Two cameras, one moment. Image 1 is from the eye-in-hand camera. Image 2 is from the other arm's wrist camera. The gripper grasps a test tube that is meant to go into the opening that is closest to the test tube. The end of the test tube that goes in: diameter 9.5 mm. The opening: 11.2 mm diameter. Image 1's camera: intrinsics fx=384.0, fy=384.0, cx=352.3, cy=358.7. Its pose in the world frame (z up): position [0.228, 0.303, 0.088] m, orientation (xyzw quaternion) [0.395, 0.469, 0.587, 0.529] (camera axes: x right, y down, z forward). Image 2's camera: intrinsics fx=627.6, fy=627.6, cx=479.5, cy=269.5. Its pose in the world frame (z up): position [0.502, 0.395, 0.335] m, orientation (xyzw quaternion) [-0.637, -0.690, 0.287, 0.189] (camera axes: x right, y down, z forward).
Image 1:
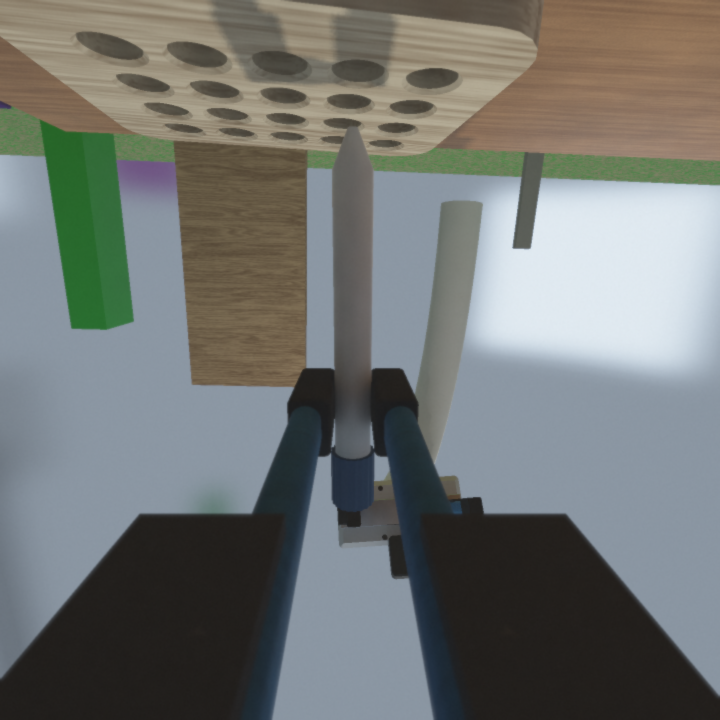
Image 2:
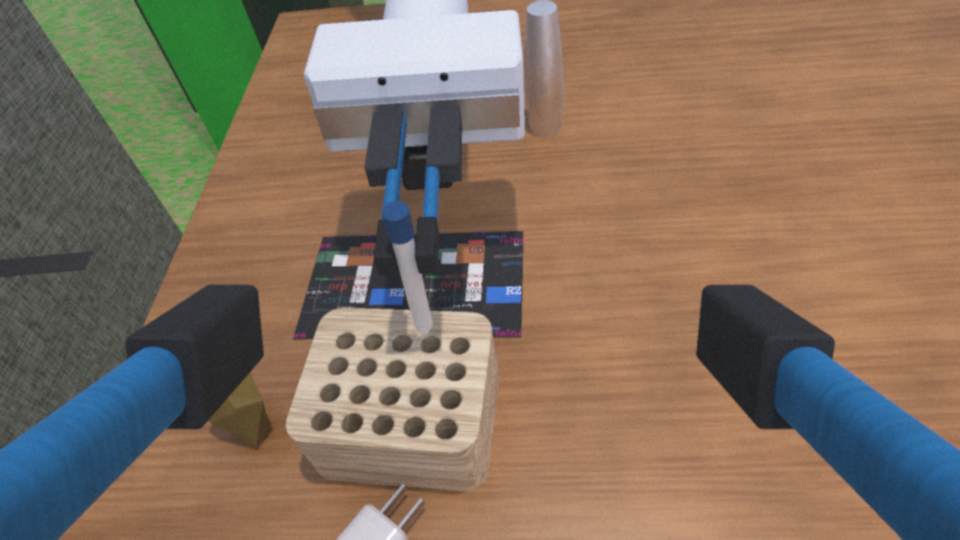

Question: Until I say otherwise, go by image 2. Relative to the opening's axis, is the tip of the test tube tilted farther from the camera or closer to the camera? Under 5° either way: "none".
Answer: none

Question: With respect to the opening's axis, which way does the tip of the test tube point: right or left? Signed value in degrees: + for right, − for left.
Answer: -2

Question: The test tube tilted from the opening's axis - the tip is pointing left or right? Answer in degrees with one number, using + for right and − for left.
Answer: -2
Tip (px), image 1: (352, 128)
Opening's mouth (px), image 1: (357, 75)
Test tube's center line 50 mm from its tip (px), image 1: (352, 350)
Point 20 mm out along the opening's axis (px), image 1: (354, 177)
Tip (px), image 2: (425, 333)
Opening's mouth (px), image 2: (430, 343)
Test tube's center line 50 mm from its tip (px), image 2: (411, 274)
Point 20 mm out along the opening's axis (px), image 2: (423, 322)
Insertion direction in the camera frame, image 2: [0.10, 0.64, 0.76]
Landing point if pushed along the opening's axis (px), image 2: (428, 343)
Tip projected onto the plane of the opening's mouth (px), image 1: (354, 75)
